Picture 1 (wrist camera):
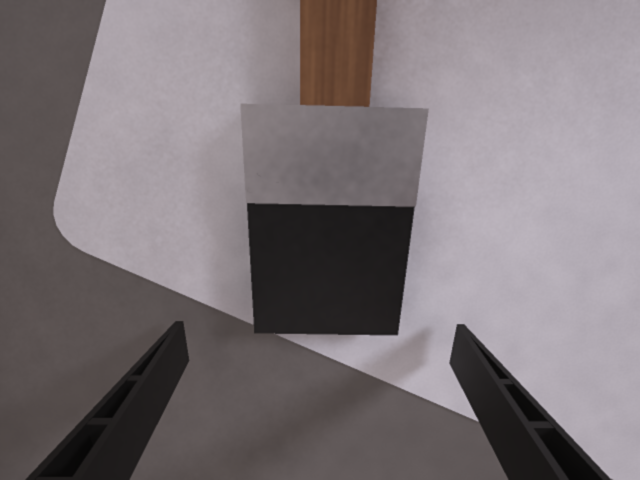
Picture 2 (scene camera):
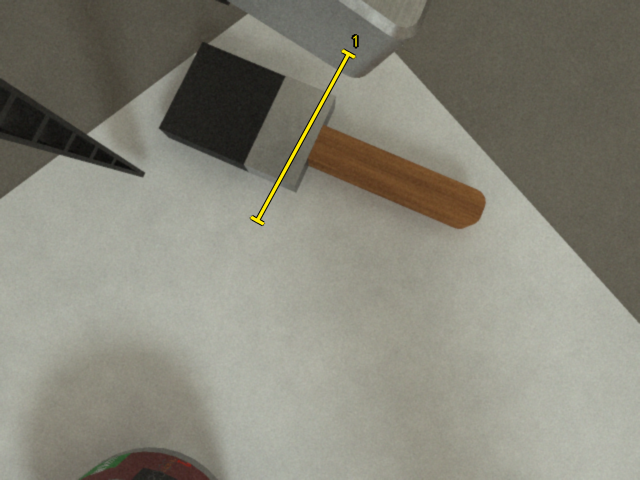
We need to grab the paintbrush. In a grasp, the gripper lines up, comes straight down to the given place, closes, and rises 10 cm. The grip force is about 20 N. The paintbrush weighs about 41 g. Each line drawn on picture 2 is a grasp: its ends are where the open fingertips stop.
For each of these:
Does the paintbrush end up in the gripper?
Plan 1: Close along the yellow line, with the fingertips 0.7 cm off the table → Yes
